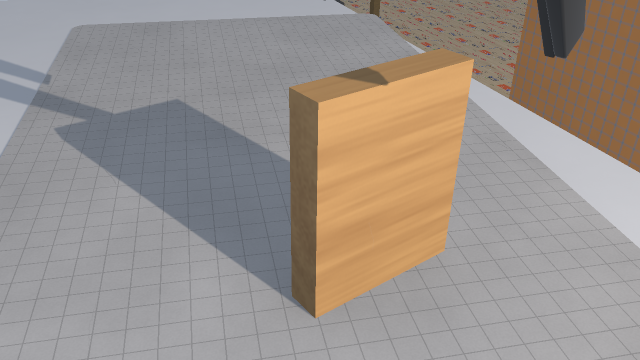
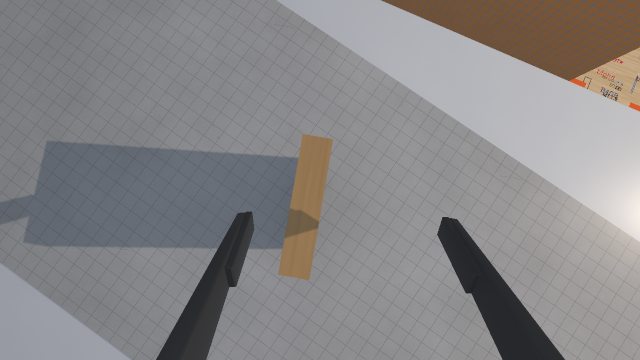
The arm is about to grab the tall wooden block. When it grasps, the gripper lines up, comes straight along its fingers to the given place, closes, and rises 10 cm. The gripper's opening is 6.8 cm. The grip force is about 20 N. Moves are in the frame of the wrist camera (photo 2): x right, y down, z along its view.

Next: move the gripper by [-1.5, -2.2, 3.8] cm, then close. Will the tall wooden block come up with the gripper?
Yes.
